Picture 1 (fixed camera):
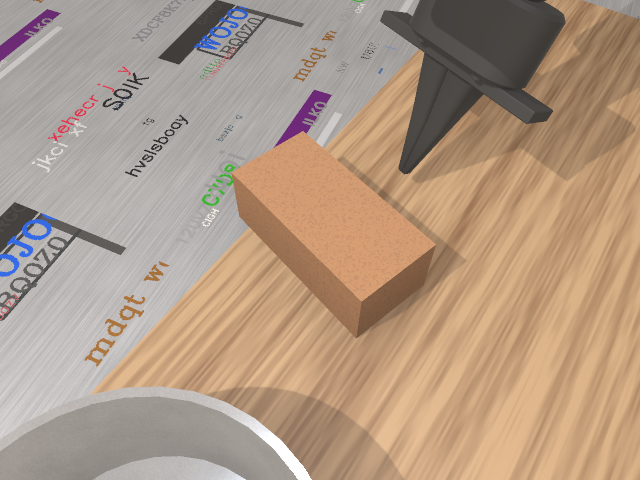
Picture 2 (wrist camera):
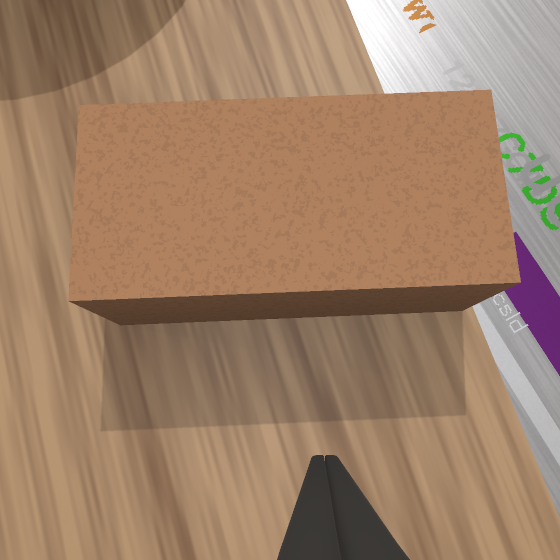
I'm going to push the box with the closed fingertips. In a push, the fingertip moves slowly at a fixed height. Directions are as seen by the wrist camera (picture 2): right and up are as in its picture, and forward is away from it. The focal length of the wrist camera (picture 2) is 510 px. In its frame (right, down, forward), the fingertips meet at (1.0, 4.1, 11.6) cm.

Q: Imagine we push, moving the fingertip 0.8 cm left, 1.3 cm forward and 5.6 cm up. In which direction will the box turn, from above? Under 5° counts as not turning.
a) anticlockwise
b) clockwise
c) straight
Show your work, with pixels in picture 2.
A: The push goes from (324, 461) to (289, 222).
In picture 2, it goes mostly up.
The center of mass is at (289, 218). Projected to the push's height, it's at (288, 223).
The push's line passes through the center of mass.
Pushing up, through the center of mass, slides it with almost no turn.
Answer: c
